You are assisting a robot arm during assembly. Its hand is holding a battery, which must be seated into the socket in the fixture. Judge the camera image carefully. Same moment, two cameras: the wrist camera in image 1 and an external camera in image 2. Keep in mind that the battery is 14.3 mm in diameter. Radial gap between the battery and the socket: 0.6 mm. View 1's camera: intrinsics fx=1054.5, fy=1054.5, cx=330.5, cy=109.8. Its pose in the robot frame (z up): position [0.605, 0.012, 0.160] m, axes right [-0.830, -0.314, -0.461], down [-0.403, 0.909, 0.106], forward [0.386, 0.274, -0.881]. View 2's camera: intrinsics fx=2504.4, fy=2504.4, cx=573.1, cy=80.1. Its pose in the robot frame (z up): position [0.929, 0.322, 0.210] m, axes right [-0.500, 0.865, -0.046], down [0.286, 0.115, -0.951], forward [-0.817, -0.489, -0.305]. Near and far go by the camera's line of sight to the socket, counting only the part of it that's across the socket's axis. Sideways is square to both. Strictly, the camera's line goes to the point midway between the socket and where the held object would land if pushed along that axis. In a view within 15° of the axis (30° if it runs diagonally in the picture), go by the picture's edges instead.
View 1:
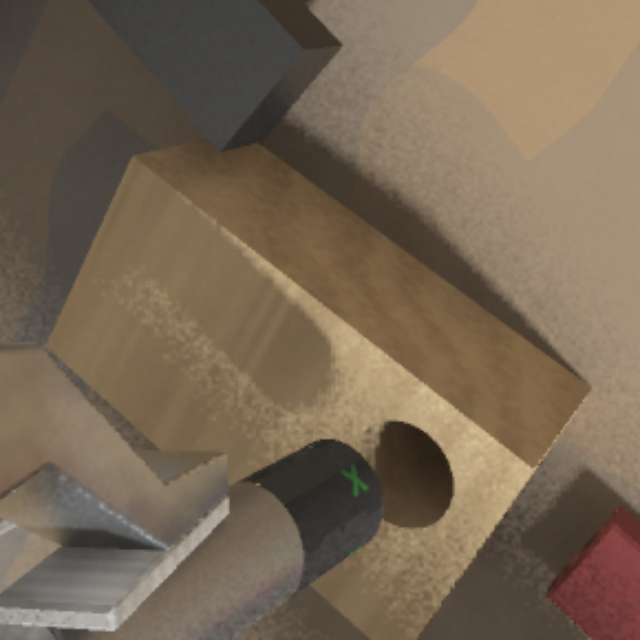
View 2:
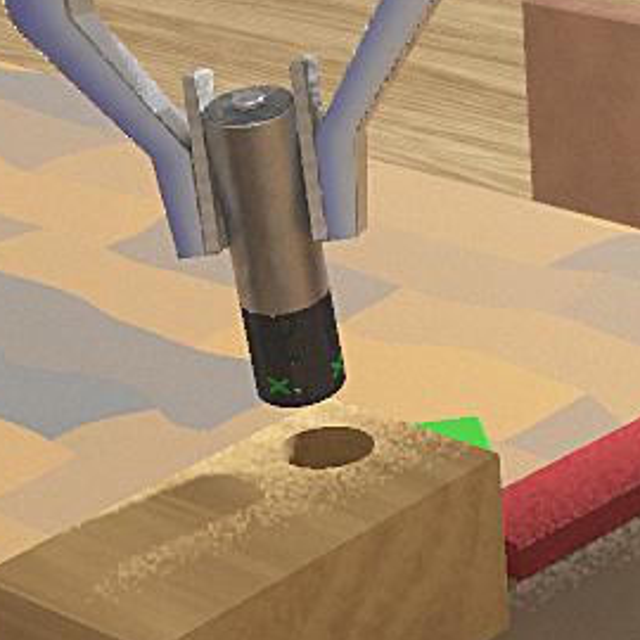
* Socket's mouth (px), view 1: (401, 474)
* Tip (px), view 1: (338, 492)
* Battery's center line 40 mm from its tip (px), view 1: (110, 631)
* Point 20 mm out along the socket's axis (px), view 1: (336, 541)
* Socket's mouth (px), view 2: (326, 447)
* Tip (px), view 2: (301, 385)
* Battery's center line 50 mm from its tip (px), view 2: (248, 104)
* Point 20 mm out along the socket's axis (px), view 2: (317, 333)
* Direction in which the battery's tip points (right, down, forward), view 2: [0.12, 0.90, 0.42]
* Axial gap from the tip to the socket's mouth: 12.5 mm
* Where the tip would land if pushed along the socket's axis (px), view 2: (308, 456)
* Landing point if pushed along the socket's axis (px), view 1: (379, 454)
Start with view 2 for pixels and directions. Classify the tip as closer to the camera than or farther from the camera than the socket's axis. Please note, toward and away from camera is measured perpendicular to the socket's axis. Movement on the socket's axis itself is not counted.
Closer
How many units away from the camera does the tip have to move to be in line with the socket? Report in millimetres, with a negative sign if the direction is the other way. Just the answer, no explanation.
2.7
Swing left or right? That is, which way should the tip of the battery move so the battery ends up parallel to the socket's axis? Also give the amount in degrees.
Left, 5°
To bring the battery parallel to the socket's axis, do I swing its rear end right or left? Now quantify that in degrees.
Right, 5°
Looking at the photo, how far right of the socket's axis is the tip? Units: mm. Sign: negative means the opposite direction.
-3.1
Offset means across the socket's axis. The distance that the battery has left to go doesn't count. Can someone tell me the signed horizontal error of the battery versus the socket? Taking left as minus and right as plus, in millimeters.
-3.1 mm
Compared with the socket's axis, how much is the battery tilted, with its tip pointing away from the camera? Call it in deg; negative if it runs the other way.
6
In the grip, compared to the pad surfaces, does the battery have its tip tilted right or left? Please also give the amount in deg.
Left, 2°
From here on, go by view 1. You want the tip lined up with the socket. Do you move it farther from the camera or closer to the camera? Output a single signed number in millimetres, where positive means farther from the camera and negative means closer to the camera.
-0.6
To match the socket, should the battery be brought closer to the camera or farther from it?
Closer
